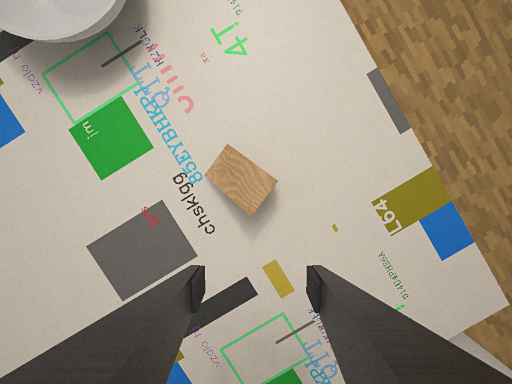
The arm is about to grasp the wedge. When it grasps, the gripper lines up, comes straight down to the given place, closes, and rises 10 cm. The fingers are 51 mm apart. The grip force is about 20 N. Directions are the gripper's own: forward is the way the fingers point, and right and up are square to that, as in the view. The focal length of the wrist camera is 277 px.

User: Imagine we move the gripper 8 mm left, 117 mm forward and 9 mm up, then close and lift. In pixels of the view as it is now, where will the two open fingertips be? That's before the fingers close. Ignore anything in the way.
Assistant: (219, 220) and (275, 220)

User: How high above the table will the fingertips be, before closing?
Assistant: 27 mm

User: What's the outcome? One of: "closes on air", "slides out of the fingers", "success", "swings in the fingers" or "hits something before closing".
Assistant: slides out of the fingers
